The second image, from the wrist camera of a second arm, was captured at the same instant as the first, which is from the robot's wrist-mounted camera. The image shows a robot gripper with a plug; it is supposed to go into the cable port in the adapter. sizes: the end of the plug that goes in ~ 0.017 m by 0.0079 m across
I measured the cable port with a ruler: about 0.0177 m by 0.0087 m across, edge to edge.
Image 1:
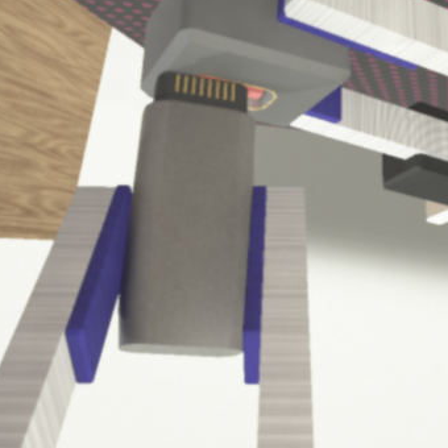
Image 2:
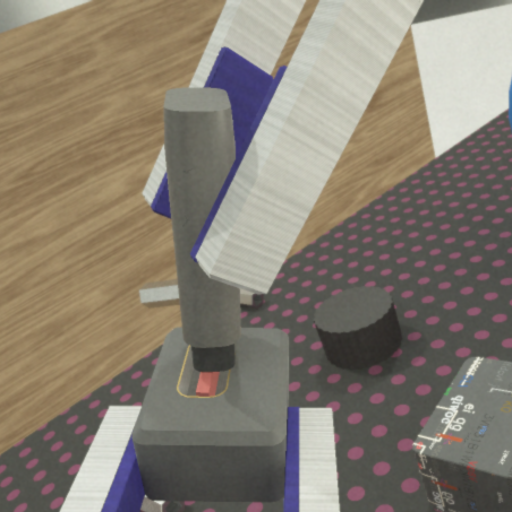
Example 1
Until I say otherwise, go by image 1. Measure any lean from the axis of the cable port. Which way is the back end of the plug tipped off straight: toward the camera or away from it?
The back end is tipped toward the camera.
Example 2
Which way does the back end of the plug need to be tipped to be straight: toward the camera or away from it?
The back end needs to be tipped away from the camera.
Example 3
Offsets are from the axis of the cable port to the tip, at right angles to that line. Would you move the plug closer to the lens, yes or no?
No
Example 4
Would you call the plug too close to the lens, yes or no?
Yes
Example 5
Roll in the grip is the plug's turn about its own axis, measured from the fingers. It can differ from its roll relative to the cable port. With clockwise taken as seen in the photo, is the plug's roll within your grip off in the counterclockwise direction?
No
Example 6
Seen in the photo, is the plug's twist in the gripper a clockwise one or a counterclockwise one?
It's a clockwise twist.
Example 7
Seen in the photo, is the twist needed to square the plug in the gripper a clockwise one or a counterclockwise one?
It's a counterclockwise twist.
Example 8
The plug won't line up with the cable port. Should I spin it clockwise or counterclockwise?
Spin it 10° clockwise.
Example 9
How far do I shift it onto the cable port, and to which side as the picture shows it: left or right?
5.0 mm to the right
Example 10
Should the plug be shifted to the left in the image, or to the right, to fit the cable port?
It should be shifted to the right.
